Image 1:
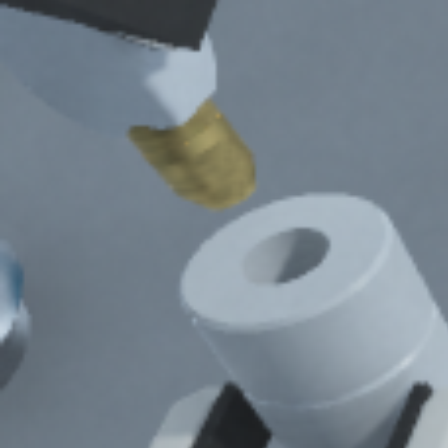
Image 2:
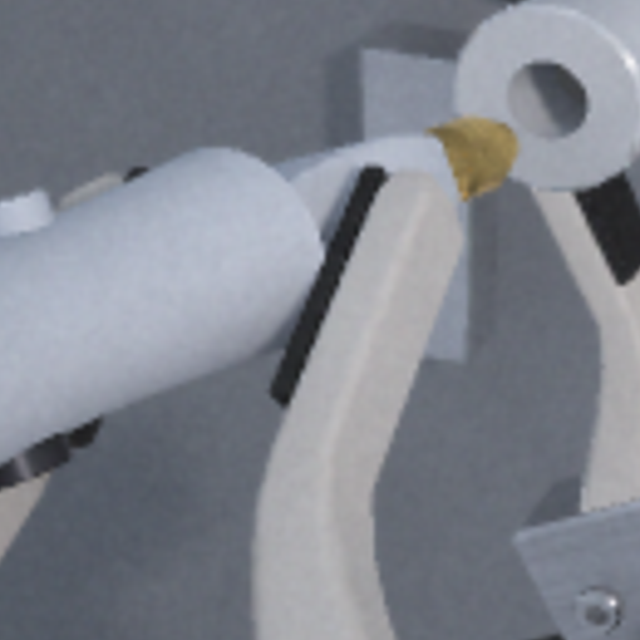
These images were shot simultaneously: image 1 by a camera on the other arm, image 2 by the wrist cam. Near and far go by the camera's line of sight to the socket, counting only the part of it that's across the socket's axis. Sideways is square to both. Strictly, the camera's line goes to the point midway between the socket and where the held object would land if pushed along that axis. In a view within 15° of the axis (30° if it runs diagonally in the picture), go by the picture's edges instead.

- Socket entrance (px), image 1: (285, 256)
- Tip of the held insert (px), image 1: (232, 195)
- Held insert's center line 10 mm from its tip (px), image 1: (135, 75)
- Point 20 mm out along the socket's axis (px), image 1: (144, 29)
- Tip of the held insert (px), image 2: (499, 143)
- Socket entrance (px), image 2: (547, 100)
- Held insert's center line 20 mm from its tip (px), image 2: (246, 247)
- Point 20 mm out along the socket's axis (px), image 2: (383, 201)
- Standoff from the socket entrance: 0.0067 m
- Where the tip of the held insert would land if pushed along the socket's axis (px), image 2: (548, 113)
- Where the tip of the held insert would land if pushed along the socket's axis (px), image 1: (276, 264)
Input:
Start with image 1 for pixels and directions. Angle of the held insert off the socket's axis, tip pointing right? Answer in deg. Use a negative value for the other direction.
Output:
6
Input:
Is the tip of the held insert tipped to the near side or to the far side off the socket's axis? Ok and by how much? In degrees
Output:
Near side, 12 degrees
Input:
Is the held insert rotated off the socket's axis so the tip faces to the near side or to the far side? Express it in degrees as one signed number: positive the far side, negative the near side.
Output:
-12
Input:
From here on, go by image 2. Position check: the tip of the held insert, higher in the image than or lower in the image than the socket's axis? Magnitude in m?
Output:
Lower, 0.0008 m
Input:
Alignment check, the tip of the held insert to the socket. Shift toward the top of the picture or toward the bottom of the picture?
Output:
Up
